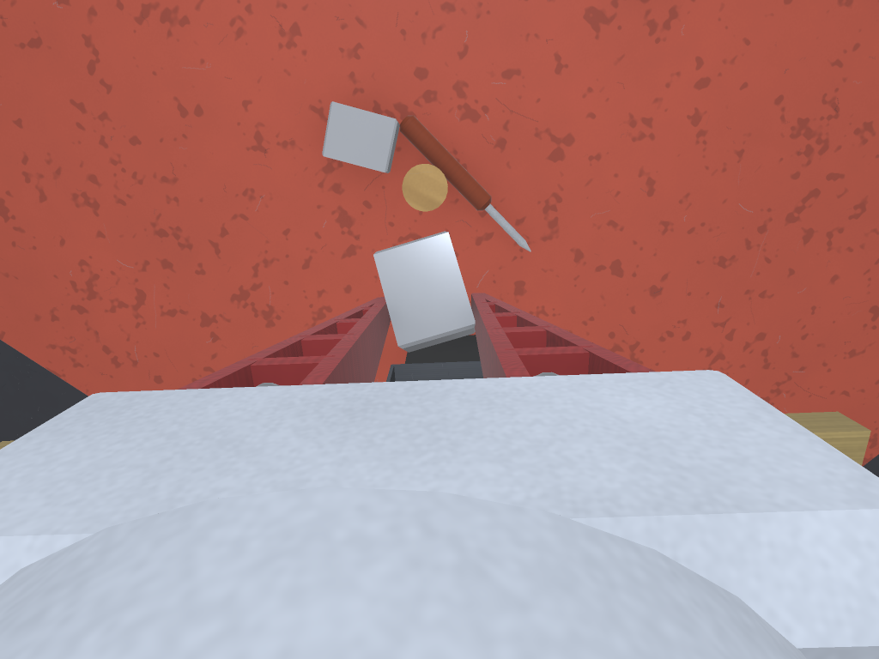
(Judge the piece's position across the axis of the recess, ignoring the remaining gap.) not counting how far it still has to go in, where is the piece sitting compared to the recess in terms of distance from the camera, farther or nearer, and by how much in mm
farther, 9.5 mm

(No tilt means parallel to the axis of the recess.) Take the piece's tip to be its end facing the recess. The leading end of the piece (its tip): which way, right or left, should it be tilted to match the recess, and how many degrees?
Left, 13°

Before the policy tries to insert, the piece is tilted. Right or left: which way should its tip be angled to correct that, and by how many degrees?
Left, 13 degrees

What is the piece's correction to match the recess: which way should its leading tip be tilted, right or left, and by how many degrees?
Left, 13 degrees

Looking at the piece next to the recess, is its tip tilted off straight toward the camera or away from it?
Its tip is tilted off toward the camera.

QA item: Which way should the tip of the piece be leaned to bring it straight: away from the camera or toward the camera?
The tip should be leaned 27° away from the camera.
